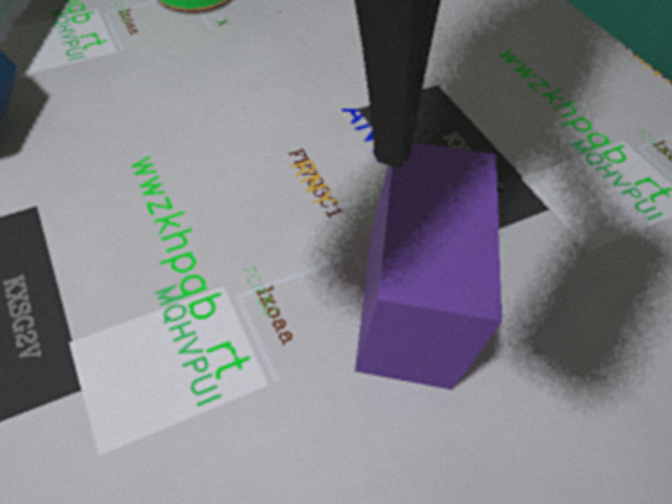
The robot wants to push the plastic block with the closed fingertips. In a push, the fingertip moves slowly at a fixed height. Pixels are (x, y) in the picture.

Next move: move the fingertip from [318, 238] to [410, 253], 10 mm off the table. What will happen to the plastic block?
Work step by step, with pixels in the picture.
In the picture, it goes mostly right.
The center of mass is at [423, 265]. Projected to the push's height, it's at [413, 289].
The push's line passes above the center of mass.
Pushing right, above the center of mass, turns it clockwise.
Answer: It slides, and turns clockwise by about 25° (seen from above).
